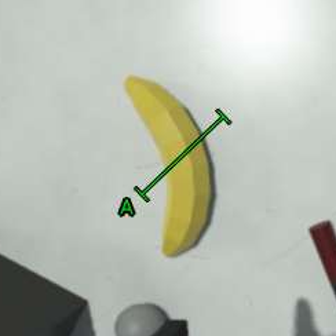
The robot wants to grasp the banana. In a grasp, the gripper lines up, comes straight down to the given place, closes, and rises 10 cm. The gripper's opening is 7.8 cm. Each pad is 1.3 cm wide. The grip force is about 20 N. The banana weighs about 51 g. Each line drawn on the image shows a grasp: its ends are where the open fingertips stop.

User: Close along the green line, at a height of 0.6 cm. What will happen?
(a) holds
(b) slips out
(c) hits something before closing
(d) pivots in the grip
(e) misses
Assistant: a
